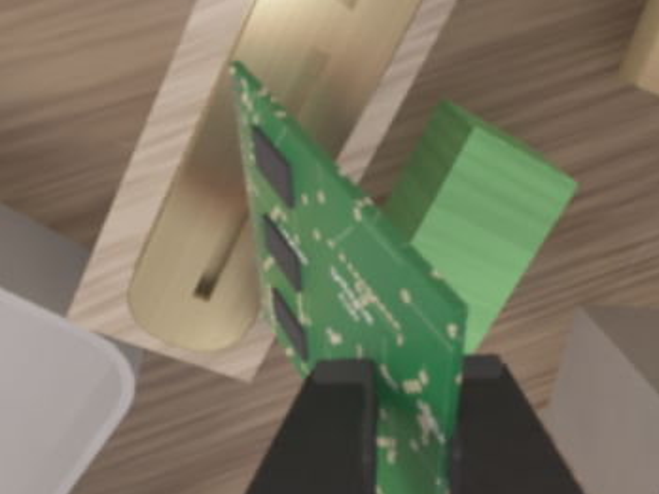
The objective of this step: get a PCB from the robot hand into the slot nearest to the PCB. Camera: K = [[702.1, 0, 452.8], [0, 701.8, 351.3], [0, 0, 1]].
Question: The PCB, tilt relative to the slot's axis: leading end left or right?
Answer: Left
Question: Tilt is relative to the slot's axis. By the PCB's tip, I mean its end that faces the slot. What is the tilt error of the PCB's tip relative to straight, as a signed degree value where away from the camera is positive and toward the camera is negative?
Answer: -11°
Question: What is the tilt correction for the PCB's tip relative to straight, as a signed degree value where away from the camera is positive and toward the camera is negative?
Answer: +11°
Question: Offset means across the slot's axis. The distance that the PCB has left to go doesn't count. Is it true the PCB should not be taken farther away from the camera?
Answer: Yes
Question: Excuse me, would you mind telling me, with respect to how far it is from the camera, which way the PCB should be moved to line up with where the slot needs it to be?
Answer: Nearer the camera
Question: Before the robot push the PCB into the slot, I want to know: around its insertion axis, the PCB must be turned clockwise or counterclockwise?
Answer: Clockwise
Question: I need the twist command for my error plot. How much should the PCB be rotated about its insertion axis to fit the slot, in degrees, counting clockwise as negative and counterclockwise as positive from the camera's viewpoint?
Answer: -32°
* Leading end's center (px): [253, 205]
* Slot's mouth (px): [256, 183]
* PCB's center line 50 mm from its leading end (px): [397, 405]
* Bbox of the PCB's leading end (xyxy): [228, 62, 271, 314]
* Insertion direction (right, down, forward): [-0.26, -0.51, 0.82]
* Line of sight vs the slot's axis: 18 degrees
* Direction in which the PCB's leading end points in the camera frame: [-0.52, -0.61, 0.60]
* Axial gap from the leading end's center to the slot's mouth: 0.63 cm
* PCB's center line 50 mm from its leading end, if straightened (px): [265, 367]
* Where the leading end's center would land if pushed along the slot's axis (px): [252, 192]
